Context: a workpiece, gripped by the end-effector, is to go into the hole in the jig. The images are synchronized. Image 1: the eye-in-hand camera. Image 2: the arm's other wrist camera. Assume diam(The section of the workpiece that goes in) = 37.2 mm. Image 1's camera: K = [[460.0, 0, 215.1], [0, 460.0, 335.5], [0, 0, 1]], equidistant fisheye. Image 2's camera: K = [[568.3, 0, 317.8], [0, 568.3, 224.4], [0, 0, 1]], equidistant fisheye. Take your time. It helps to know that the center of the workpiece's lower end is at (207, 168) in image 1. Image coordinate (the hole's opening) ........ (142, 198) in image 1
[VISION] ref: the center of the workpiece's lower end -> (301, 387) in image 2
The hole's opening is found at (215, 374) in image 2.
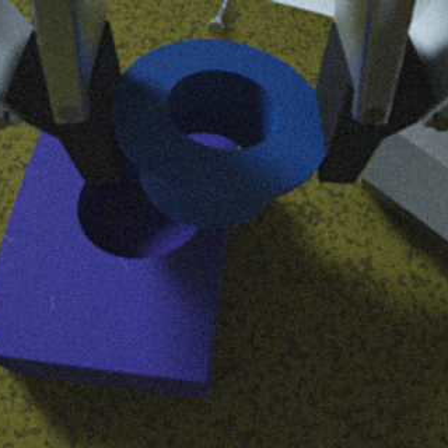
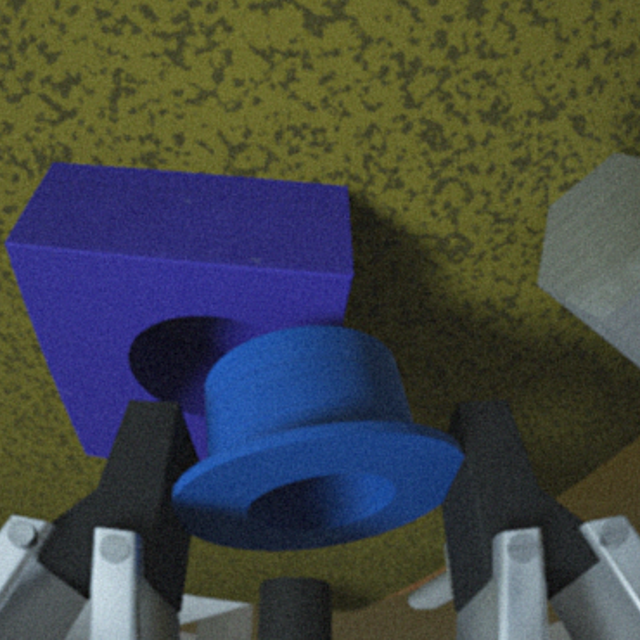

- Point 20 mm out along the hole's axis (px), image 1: (130, 154)
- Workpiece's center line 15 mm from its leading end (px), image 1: (216, 133)
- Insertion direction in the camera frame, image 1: [0.00, 0.27, 0.96]
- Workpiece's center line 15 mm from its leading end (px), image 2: (313, 455)
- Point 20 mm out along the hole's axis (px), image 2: (203, 458)
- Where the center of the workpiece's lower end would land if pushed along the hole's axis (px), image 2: (302, 360)
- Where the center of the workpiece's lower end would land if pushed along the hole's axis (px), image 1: (208, 182)
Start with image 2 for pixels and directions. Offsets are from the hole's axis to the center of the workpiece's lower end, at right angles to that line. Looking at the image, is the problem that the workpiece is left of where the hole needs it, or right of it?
It's right of it.
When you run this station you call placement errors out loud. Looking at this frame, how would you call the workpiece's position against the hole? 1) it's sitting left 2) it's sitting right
2
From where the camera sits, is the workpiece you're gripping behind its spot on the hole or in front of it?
In front
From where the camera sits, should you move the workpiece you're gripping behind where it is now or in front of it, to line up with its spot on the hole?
Behind
